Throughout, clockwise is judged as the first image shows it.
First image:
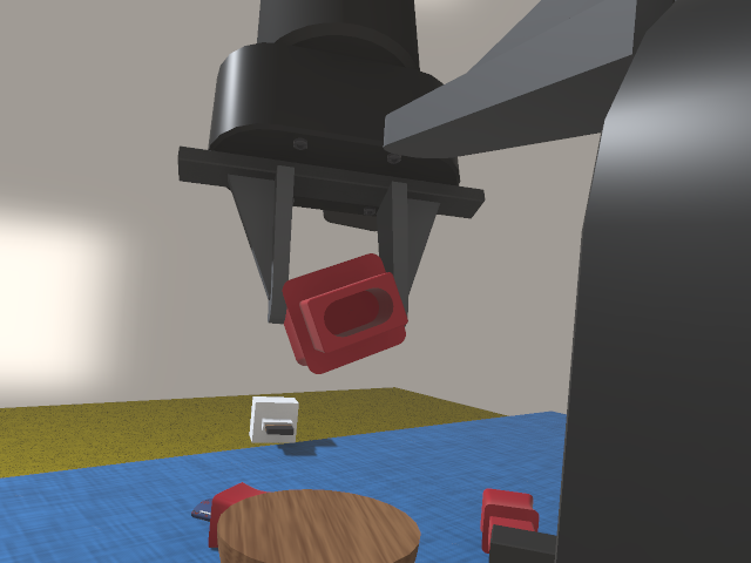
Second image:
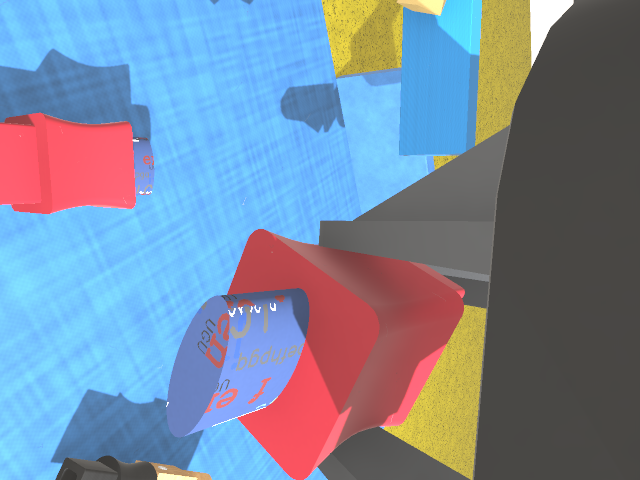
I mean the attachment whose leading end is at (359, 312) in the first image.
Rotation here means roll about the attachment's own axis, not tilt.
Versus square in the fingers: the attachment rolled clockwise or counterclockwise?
Counterclockwise
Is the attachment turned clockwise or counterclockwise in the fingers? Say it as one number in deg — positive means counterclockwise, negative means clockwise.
23.8
